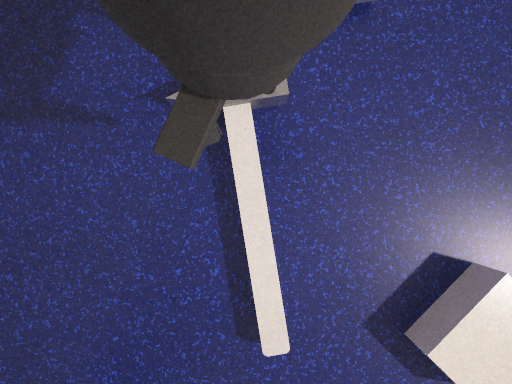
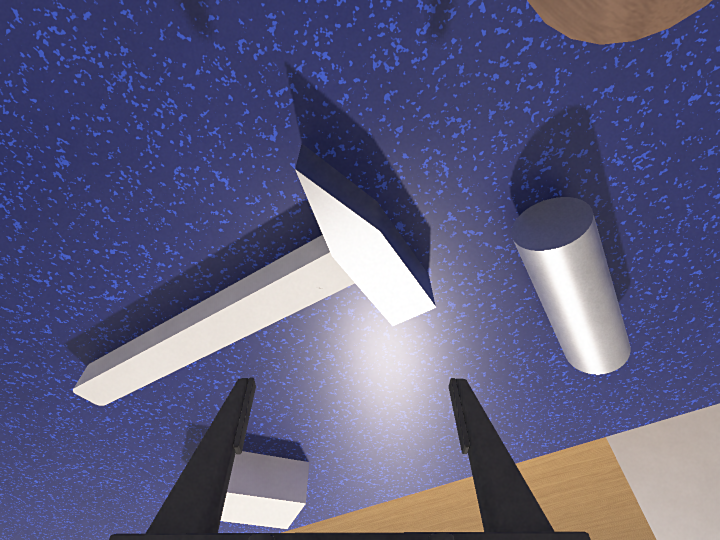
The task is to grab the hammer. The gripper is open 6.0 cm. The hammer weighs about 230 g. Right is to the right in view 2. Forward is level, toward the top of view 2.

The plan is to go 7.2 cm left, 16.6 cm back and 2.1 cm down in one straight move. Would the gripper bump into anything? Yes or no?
No
